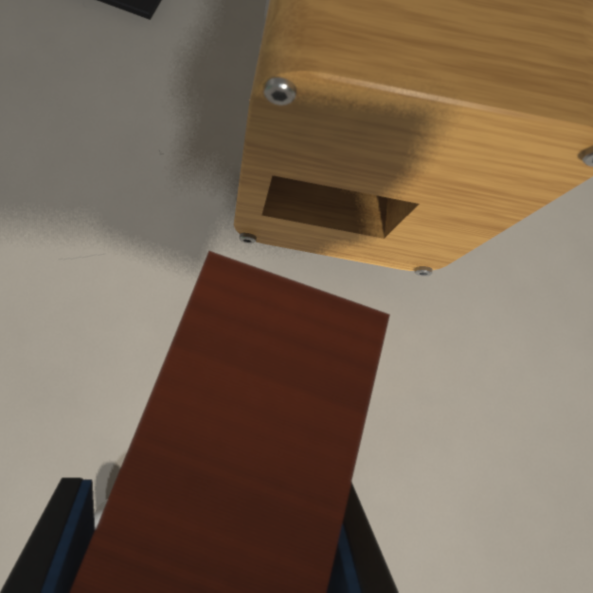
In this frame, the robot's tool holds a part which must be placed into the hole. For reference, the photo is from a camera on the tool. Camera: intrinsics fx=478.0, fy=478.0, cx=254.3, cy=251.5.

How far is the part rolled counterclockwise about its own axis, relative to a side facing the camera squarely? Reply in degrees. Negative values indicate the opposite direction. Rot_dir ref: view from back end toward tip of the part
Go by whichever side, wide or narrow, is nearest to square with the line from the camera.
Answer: -4
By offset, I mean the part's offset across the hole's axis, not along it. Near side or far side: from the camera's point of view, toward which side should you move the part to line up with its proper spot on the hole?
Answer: Far side
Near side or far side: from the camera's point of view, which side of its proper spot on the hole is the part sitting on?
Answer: Near side
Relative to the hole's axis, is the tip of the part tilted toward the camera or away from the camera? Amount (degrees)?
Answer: 5° away
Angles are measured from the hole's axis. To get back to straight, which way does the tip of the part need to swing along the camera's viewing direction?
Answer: Toward the camera
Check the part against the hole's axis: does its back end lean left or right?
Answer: Left
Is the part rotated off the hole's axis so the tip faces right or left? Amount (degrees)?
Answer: 9° right
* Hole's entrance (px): (333, 210)
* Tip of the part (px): (288, 299)
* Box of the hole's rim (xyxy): [261, 175, 419, 238]
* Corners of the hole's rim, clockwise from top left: (272, 175), (419, 203), (384, 238), (261, 215)
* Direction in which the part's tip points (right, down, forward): [0.32, -0.87, 0.37]
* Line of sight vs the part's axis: 72°
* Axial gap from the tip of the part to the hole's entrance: 33 mm
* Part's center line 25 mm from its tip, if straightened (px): (270, 422)
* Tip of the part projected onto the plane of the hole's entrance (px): (308, 163)
